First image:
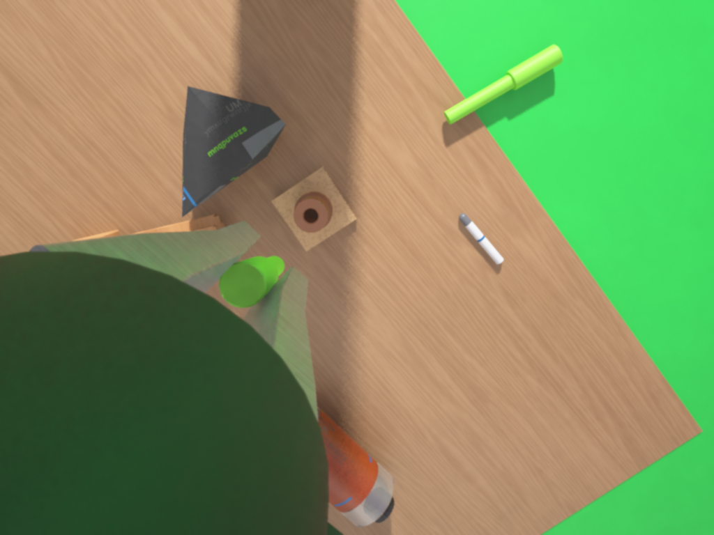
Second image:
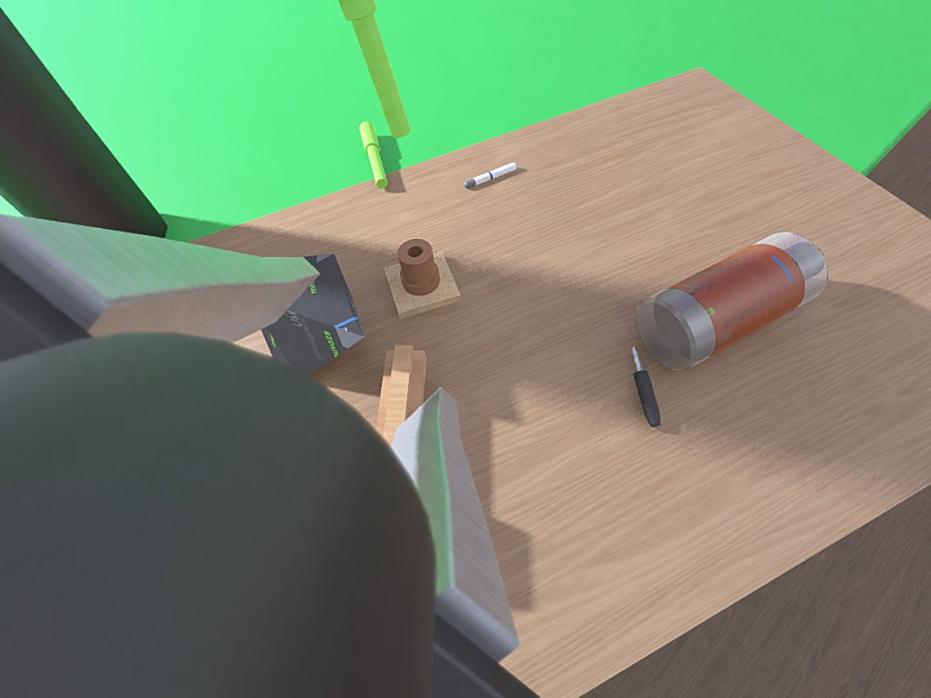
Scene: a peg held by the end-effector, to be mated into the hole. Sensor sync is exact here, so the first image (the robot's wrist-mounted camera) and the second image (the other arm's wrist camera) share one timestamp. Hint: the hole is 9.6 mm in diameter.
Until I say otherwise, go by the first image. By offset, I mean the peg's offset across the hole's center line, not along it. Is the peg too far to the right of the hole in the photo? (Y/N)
N

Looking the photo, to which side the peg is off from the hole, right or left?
Left

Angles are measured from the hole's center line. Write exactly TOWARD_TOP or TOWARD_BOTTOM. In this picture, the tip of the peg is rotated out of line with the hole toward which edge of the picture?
TOWARD_BOTTOM

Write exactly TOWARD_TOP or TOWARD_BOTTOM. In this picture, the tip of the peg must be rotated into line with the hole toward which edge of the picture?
TOWARD_TOP

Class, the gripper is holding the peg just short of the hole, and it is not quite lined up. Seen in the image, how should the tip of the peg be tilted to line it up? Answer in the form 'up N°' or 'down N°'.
up 10°

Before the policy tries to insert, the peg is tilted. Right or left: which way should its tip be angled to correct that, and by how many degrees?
Right, 3 degrees

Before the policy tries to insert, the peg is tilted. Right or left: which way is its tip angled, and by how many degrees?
Left, 3 degrees

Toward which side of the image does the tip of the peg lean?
Left

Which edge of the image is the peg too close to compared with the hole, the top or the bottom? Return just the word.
bottom

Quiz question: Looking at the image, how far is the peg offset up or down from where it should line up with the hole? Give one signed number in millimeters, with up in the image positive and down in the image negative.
-10.9 mm

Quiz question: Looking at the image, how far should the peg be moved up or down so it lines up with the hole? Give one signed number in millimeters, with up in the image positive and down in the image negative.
+10.9 mm
